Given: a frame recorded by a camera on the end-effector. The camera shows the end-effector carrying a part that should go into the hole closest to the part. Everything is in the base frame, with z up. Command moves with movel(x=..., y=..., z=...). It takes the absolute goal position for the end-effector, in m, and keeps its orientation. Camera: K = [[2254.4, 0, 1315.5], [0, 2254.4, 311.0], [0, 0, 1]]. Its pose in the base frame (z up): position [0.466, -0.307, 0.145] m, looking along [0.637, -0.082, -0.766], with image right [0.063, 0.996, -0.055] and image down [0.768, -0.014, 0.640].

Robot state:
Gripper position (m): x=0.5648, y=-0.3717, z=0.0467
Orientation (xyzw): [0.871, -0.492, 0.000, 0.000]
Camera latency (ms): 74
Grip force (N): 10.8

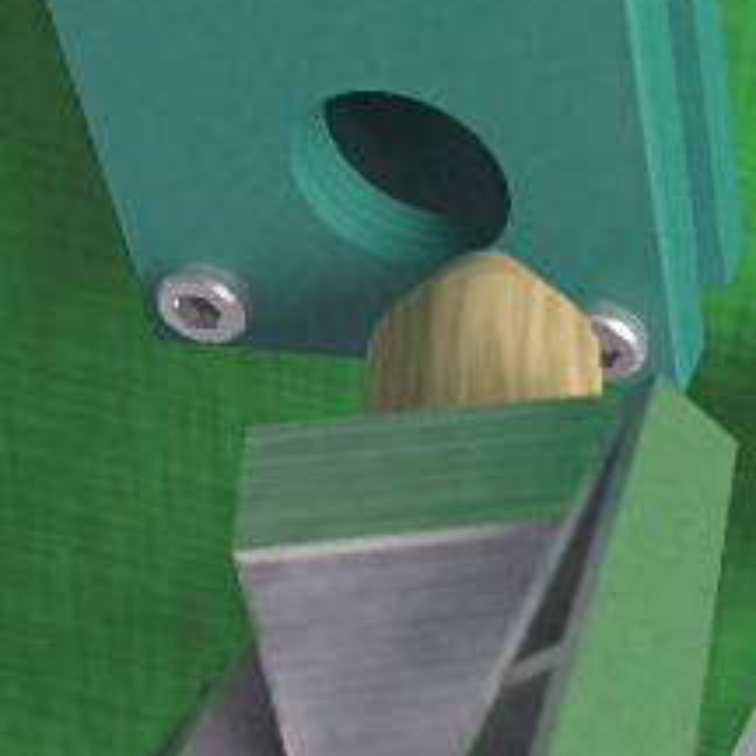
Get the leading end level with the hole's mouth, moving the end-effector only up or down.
movel(x=0.5648, y=-0.3717, z=0.0445)
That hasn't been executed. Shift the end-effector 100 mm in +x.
movel(x=0.6648, y=-0.3717, z=0.0467)
